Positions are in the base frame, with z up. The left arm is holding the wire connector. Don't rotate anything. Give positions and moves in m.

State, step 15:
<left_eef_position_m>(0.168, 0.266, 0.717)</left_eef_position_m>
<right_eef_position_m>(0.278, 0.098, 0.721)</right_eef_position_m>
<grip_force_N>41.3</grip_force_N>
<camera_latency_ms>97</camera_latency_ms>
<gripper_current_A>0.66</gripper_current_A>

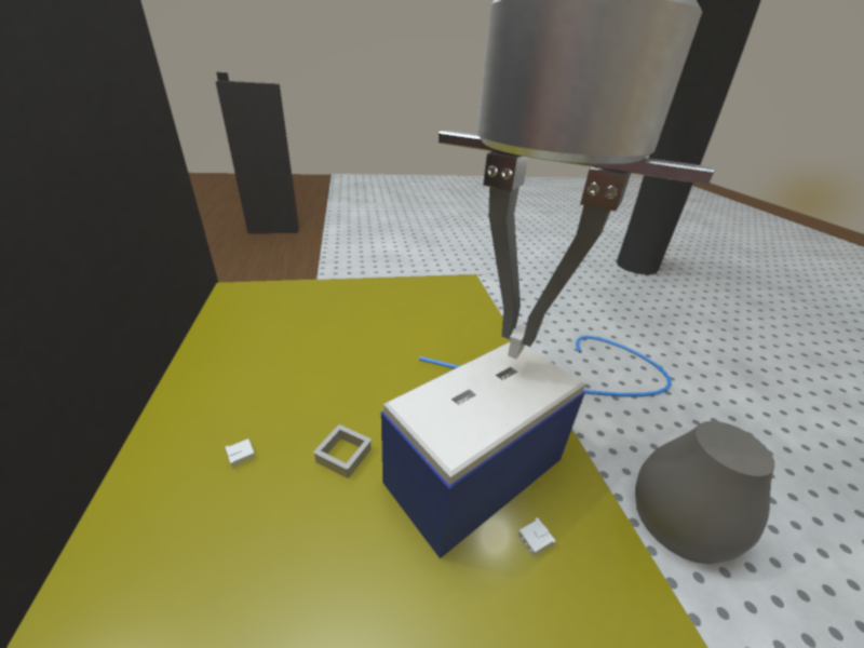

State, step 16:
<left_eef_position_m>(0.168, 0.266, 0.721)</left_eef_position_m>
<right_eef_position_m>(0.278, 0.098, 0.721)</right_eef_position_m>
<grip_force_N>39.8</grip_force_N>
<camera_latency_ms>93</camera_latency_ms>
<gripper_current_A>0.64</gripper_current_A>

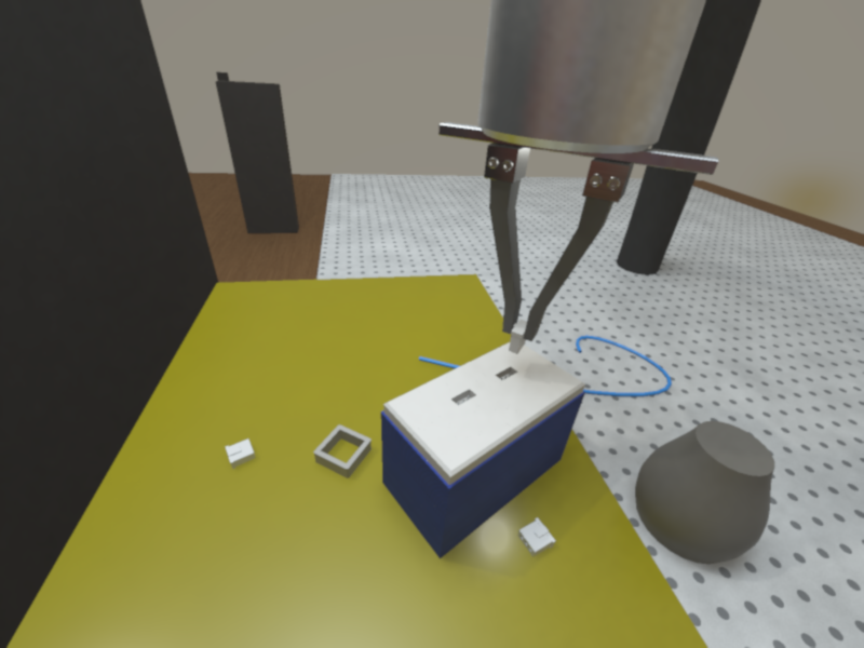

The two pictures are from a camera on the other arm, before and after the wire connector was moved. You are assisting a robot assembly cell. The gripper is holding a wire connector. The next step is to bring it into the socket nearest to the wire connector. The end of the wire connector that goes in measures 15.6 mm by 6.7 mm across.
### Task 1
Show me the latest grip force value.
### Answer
39.8 N
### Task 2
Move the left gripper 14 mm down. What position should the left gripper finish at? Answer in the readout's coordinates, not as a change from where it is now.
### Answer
(0.168, 0.266, 0.707)
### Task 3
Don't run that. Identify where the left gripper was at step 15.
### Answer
(0.168, 0.266, 0.717)
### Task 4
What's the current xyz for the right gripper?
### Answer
(0.278, 0.098, 0.721)
